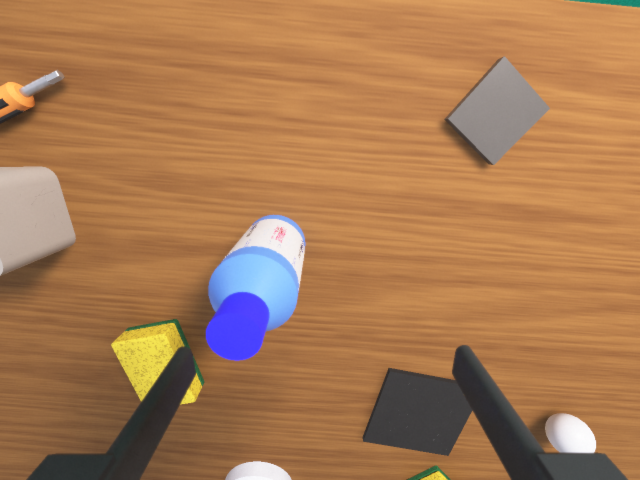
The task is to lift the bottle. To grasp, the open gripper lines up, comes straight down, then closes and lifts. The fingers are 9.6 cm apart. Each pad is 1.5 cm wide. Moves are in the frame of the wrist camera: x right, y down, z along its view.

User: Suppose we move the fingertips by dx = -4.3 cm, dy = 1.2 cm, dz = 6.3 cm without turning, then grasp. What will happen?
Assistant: It slips out as the fingers close.

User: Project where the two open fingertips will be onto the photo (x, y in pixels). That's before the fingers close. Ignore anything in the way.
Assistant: (167, 337) and (330, 336)

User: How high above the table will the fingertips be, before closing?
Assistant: 11.5 cm

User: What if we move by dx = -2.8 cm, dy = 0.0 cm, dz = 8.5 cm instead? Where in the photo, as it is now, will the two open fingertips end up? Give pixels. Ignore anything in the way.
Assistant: (207, 307) and (351, 306)

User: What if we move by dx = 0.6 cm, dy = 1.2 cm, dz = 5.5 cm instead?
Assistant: (247, 341) and (418, 340)
